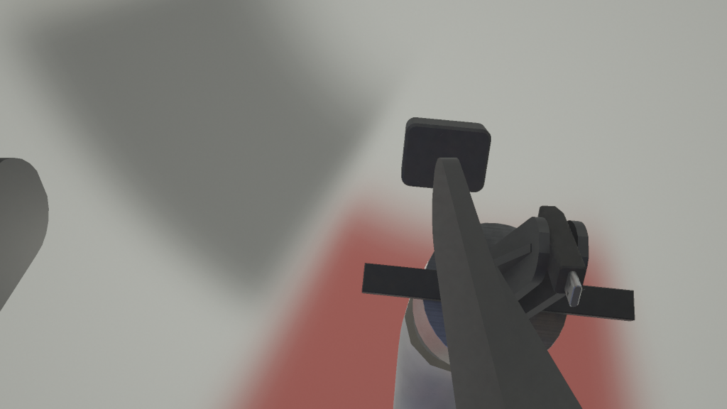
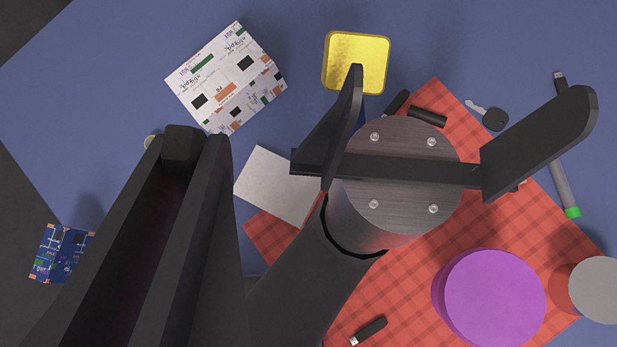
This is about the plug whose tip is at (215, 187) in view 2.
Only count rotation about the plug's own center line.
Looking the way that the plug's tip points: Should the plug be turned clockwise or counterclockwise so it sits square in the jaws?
counterclockwise

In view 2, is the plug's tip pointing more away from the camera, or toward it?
away
